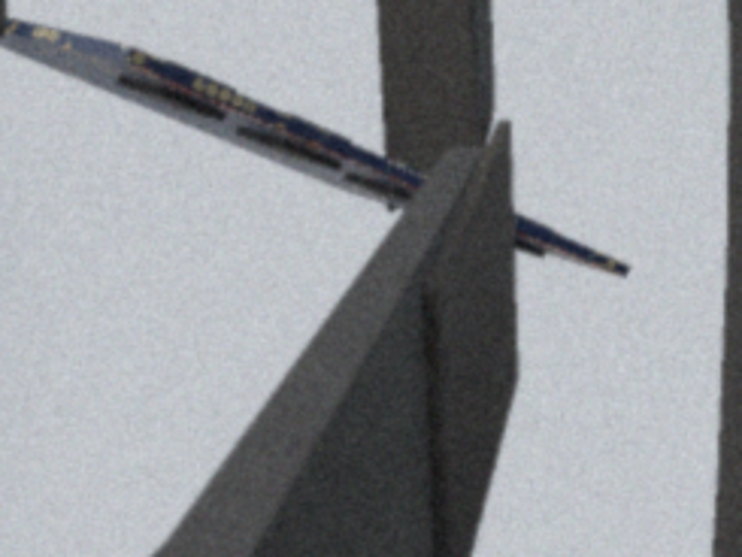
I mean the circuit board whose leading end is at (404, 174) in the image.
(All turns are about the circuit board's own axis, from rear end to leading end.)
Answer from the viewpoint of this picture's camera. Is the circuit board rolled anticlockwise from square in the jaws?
No
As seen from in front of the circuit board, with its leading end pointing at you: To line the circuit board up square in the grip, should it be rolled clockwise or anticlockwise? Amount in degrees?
Anticlockwise, 9 degrees
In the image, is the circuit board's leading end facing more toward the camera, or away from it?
Toward
